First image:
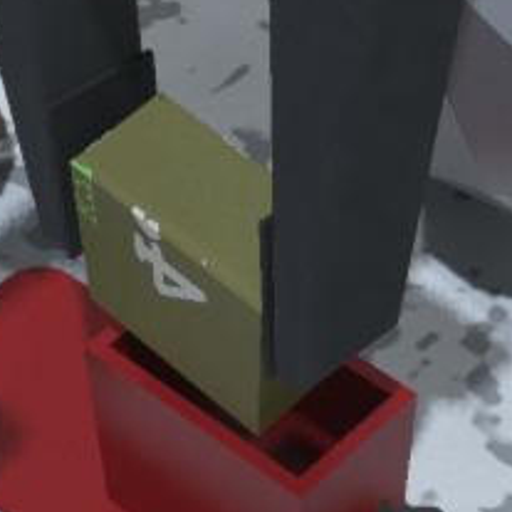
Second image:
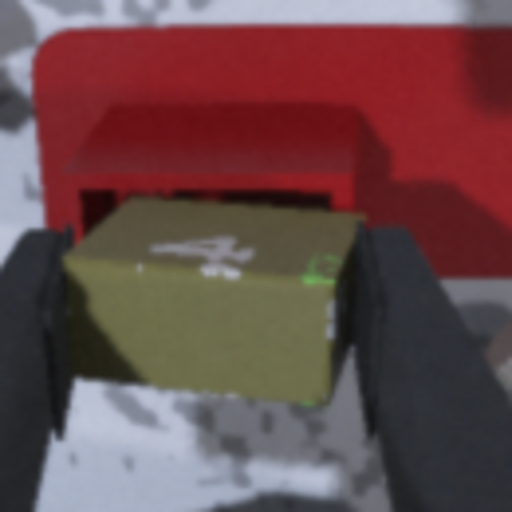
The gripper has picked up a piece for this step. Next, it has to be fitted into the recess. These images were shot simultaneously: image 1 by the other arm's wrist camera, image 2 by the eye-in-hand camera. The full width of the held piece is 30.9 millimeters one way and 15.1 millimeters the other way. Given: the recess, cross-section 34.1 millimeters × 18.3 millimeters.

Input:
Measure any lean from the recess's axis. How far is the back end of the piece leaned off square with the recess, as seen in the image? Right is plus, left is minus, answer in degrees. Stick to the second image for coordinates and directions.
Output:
-8°

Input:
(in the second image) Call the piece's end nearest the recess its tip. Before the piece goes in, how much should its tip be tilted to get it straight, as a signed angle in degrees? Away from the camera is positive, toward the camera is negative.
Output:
-3°

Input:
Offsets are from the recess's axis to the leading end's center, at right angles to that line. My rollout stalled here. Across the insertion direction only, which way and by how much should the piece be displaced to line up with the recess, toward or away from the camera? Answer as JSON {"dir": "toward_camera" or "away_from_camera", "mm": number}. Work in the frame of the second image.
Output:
{"dir": "away_from_camera", "mm": 2.2}

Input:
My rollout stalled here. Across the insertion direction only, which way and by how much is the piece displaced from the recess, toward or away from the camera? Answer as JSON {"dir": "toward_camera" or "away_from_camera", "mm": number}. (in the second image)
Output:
{"dir": "toward_camera", "mm": 2.2}

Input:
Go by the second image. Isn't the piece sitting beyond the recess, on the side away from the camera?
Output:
No

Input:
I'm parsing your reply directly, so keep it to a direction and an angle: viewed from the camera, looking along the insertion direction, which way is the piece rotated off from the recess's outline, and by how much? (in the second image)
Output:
clockwise 2°

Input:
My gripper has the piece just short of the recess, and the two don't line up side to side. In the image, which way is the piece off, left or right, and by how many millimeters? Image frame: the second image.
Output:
Right, 5.2 mm

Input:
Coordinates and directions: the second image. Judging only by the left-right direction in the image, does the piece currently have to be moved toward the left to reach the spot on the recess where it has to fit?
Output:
Yes
